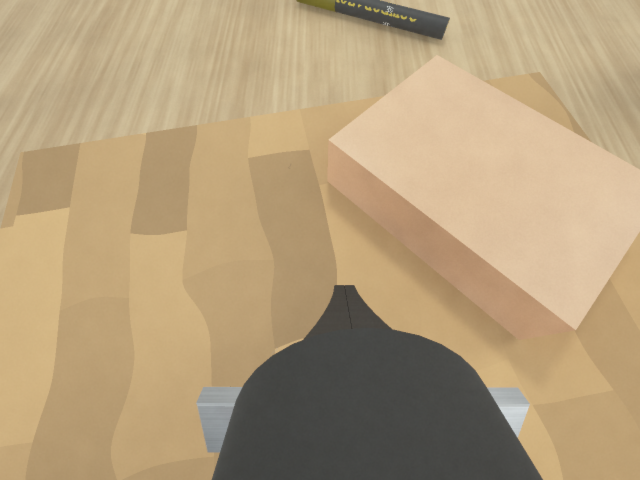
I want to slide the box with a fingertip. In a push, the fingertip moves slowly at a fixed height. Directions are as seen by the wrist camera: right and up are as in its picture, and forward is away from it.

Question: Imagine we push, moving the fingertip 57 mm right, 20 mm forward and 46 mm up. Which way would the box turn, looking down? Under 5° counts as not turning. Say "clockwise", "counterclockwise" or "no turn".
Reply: no turn

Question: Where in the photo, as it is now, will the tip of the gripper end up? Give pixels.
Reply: (445, 201)

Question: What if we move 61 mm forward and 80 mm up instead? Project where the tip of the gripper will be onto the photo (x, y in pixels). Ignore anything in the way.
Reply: (336, 159)

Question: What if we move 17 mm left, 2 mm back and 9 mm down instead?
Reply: (307, 313)

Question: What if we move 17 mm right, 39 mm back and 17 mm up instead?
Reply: (401, 263)
